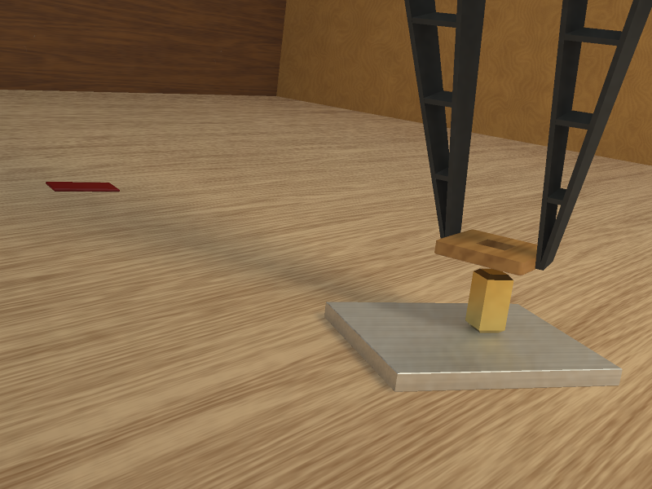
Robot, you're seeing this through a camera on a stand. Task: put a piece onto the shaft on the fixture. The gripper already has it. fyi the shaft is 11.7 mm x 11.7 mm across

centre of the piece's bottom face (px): (493, 257)
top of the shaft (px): (494, 271)
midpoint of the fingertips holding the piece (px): (496, 253)
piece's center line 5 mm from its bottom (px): (496, 245)
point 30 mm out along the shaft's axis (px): (507, 197)
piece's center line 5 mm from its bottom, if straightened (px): (496, 245)
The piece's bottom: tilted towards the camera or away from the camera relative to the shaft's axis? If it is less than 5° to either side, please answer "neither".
neither
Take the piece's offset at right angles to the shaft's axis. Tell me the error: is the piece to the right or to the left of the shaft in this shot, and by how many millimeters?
To the left, 1 millimeter
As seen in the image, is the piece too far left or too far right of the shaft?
Too far left
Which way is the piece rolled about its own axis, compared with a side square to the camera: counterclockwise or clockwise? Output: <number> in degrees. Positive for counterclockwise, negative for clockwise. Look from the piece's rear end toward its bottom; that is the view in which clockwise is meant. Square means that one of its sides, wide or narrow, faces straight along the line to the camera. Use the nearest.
-20
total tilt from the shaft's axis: 0°
